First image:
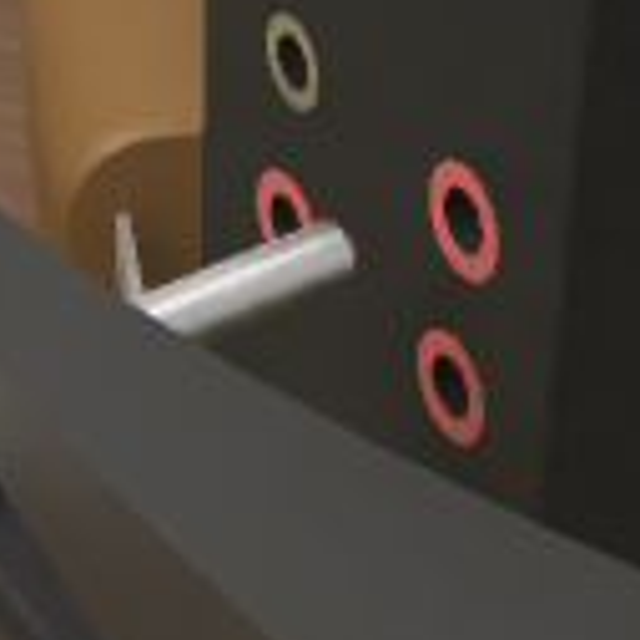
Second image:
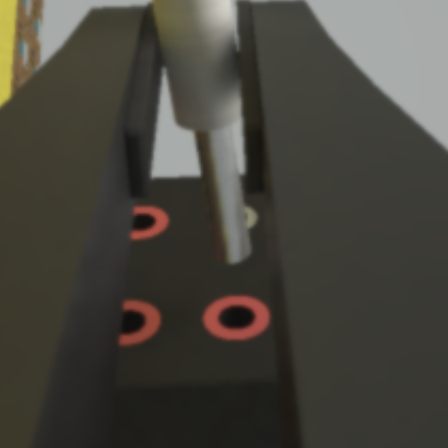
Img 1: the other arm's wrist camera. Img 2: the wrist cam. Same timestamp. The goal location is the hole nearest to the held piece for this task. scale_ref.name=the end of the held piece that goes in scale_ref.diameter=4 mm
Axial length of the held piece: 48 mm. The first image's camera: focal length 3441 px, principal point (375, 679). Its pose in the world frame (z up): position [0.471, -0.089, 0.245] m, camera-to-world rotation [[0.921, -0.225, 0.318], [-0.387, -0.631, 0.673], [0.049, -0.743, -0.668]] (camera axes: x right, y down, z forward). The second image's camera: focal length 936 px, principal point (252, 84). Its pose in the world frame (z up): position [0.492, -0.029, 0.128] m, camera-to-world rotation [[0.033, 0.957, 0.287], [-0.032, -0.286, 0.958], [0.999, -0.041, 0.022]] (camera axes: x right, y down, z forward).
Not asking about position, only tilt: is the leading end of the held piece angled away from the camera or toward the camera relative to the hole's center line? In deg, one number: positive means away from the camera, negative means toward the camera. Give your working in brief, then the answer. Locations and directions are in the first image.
If it were straight, the held piece would be seen about 63° from end-on
It's seen about 67° from end-on
Its back end leans 67 - 63 = 4° away from the camera, so its leading end points toward the camera
Final answer: -4
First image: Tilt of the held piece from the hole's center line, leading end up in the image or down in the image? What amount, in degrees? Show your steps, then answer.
Leading end at (345, 247)
10 mm back along its center line: (199, 309)
If it were straight, that would be at (198, 295)
The difference has a component of 13.4 px down in the image
At about 17.49 px/mm, that's 13.4 / 17.49 = 0.8 mm
Its back end leans asin(0.8 / 10) = 5° that way, so its leading end points up in the image
Final answer: 5° up
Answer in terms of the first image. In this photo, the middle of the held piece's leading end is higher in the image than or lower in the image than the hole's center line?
higher
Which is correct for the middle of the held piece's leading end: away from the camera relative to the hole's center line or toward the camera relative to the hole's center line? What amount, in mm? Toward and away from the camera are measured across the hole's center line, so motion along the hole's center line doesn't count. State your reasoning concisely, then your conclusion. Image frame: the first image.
The first image: leading end at (345, 247), hole at (463, 221)
The second image: leading end at (233, 256), hole at (236, 317)
Let g be the gap along the axis, d the offset away from the first image's camera, and s the offset downward in the first image
s ≈ -0.6 mm
In the first image it looks 7.1 mm out along the axis: 0.88 g + 0.48 d = 7.1
In the second image it looks 0.0 mm across the axis (right is positive): -0.64 d - 0.77 s = 0.0
Solving: g = 7.7 mm, d = 0.7 mm
Final answer: 0.7 mm away
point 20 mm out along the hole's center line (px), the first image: (172, 315)
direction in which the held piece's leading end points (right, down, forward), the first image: [0.85, -0.40, 0.36]
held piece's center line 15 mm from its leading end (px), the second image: (214, 138)
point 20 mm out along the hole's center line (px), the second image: (229, 165)
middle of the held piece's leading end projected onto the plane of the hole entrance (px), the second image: (236, 311)
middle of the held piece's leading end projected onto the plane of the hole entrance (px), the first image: (454, 213)
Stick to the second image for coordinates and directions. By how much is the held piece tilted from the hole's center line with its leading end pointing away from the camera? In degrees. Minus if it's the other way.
0
